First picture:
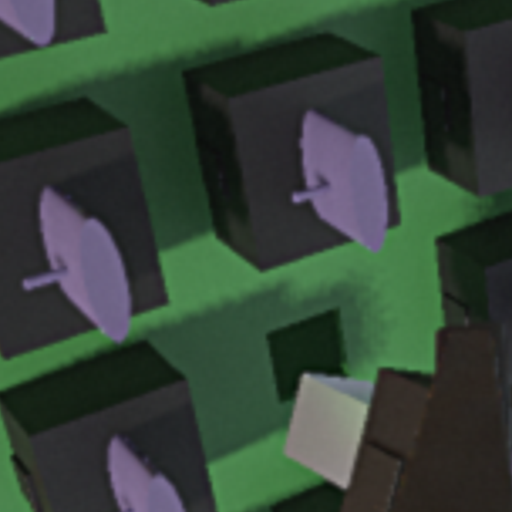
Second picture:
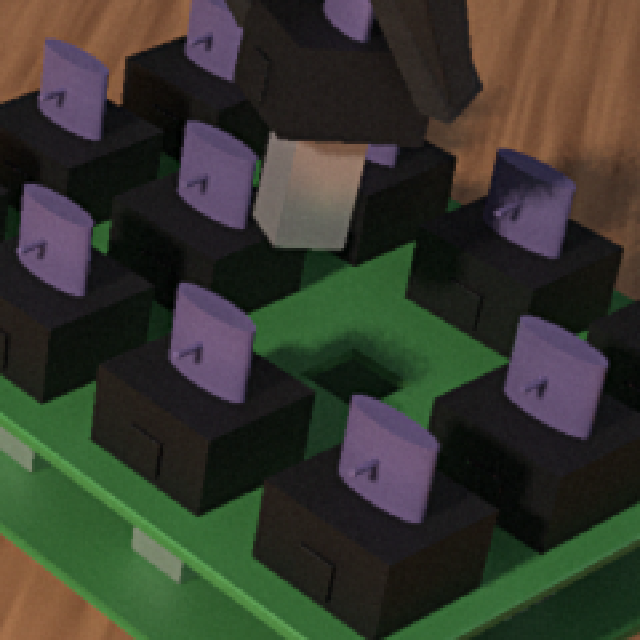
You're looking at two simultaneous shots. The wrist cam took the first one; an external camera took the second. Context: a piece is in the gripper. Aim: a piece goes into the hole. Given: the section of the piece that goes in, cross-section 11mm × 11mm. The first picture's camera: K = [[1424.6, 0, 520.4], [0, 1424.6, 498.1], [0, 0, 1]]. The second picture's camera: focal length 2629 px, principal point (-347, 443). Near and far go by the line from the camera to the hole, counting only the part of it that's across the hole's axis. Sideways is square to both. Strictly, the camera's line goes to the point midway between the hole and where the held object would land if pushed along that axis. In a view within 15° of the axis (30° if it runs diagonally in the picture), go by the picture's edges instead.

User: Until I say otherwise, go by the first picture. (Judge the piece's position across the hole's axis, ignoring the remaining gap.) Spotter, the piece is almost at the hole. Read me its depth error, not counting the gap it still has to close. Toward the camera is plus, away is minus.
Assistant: +12.4 mm
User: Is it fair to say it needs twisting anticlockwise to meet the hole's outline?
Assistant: Yes
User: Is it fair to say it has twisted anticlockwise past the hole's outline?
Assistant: No
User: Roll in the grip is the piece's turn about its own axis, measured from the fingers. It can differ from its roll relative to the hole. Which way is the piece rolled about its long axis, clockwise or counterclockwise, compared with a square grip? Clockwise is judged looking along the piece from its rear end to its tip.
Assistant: clockwise
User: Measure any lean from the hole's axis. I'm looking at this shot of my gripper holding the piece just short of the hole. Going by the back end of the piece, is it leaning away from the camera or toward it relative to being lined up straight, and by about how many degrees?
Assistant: Away from the camera, 2.6°
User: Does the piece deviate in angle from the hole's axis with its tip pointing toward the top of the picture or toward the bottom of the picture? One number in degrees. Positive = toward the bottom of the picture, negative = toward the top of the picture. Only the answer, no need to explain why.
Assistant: 8.7
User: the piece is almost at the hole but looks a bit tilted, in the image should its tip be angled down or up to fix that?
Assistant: its tip should be angled up.
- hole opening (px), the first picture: (309, 355)
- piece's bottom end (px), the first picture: (324, 415)
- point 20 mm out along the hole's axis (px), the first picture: (374, 408)
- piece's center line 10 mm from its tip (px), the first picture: (370, 439)
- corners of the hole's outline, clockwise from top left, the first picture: (265, 333), (339, 306), (349, 376), (279, 404)
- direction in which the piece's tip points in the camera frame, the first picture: [-0.68, -0.35, 0.64]
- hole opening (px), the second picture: (355, 378)
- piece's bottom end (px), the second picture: (297, 233)
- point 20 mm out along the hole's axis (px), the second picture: (375, 274)
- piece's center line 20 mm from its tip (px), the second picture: (324, 113)
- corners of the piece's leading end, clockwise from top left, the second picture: (254, 218), (319, 220), (340, 249), (274, 247)
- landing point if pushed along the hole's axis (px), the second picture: (272, 380)
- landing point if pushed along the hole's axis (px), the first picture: (234, 338)
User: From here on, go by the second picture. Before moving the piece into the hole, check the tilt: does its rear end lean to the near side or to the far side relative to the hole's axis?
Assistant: far side
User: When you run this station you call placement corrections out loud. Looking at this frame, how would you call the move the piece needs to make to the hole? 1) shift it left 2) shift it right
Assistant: 2
